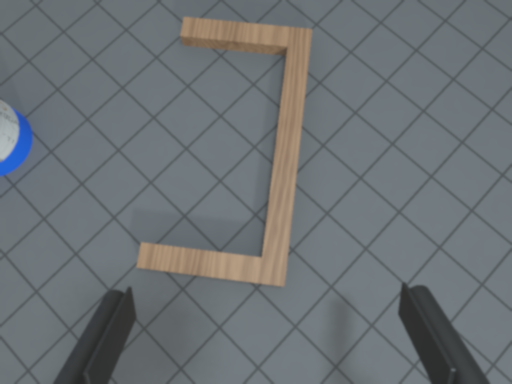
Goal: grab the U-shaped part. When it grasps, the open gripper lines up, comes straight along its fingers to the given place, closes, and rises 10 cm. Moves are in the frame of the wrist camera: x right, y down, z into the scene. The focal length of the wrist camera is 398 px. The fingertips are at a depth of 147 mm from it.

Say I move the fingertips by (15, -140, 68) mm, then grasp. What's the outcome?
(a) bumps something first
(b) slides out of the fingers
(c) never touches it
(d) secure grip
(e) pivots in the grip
c

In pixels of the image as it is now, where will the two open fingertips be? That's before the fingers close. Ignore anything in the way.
(200, 10) and (382, 4)

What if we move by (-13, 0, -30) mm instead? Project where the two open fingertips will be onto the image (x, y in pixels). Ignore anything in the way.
(58, 330) and (391, 325)

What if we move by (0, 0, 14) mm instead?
(145, 292) and (386, 288)

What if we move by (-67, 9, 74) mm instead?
(54, 282) and (230, 279)
